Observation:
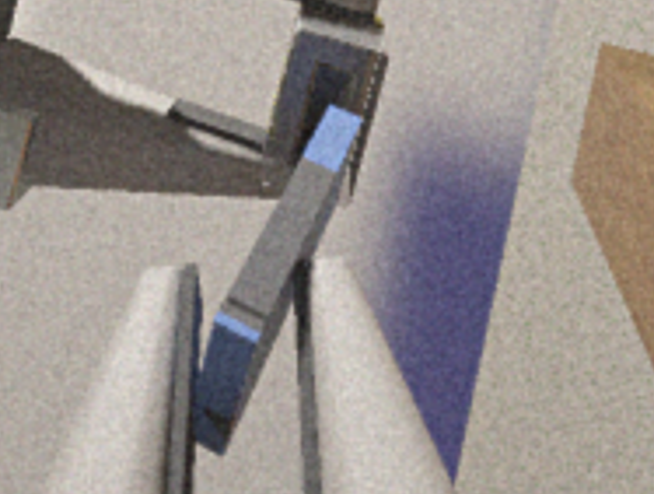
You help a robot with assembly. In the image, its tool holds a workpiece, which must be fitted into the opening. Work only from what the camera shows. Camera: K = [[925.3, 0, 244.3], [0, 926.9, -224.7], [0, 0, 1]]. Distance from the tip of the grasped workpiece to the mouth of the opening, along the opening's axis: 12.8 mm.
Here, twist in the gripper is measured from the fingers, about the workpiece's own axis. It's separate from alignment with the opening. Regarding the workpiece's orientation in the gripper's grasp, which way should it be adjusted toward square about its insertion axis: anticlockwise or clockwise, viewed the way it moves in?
Anticlockwise
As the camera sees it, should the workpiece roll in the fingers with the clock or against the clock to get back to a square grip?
against the clock
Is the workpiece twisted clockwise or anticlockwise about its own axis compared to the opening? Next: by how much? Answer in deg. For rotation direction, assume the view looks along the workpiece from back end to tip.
clockwise, 1°
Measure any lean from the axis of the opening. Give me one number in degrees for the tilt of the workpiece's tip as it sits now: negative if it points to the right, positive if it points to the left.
-15°
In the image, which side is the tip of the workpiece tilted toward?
Right
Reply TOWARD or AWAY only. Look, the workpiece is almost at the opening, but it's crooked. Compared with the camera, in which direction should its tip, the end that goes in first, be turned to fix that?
AWAY
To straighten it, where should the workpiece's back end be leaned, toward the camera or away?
It should be leaned toward the camera.
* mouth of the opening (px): [322, 119]
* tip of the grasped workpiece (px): [333, 155]
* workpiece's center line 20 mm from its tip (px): [292, 239]
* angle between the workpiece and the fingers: 24°
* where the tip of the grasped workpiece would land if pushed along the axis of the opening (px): [334, 121]
